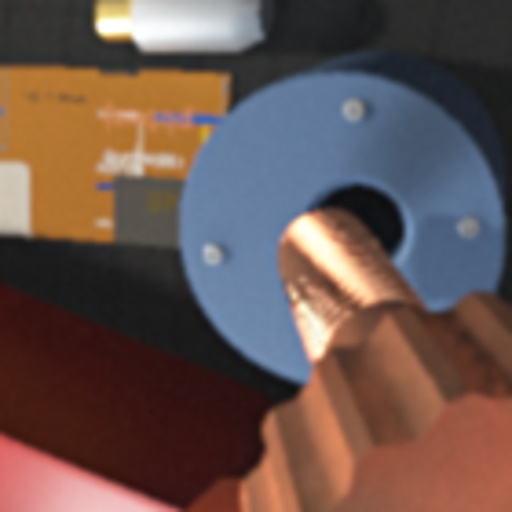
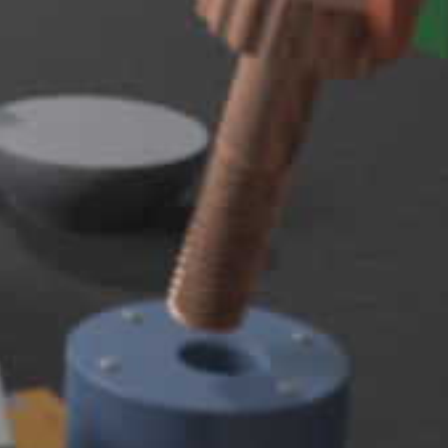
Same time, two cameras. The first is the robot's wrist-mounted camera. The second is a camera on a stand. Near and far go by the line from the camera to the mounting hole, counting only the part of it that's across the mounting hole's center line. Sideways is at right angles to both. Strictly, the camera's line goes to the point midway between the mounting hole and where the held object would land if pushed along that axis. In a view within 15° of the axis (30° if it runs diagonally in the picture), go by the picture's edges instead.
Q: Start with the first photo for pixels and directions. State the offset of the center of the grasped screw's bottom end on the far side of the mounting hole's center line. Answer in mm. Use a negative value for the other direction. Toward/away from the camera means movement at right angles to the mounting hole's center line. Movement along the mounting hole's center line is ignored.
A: 4.3
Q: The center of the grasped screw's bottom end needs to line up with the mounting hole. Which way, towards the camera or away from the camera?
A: towards
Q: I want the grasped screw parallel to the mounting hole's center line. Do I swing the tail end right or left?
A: left
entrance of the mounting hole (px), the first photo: (357, 231)
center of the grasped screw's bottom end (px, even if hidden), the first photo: (324, 254)
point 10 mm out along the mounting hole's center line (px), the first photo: (350, 244)
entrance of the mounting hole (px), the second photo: (222, 357)
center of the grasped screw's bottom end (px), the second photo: (205, 312)
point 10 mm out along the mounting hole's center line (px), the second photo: (224, 320)
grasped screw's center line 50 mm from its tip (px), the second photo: (254, 155)
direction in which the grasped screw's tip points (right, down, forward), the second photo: [-0.14, 0.85, 0.51]
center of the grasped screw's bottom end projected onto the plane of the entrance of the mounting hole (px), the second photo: (203, 351)
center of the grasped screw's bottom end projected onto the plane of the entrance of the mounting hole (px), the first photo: (333, 240)
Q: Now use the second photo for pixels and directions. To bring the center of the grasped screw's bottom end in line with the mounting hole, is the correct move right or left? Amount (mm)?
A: right, 4.7 mm
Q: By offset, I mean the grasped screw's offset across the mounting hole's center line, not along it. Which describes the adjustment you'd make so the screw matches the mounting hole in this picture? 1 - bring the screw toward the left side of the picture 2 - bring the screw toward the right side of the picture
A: 2
